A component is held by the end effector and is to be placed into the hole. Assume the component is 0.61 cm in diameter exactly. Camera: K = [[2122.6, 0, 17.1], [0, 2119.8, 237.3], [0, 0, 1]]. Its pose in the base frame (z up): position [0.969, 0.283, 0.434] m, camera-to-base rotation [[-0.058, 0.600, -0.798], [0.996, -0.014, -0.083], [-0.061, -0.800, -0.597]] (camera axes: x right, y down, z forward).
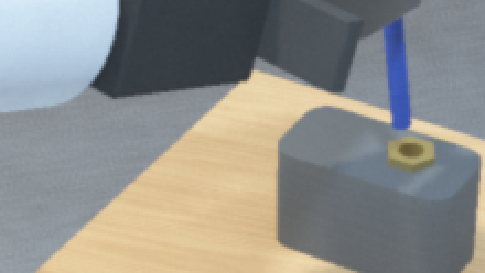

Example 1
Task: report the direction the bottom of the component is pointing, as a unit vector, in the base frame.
[-0.01, 0.12, -0.99]

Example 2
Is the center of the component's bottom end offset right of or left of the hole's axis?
left

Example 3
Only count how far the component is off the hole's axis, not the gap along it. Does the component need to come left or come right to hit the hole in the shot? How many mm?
Right, 3.4 mm

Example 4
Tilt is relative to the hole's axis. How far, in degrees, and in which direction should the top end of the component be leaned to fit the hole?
7° to the right

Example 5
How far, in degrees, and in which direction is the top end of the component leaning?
7° to the left

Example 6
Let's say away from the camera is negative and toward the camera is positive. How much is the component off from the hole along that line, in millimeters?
+3.6 mm

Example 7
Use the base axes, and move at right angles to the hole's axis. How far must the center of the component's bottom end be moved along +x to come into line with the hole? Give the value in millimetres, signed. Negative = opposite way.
-3.2
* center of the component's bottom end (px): (401, 124)
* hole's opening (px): (411, 150)
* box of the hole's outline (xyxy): [398, 142, 424, 157]
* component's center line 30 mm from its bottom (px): (394, 41)
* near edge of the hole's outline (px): (410, 157)
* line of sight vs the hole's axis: 56 degrees
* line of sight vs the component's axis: 55 degrees
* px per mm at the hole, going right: 3.3
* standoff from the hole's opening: 11.9 mm
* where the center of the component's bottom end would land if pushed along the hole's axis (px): (400, 156)
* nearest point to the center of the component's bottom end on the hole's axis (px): (413, 118)
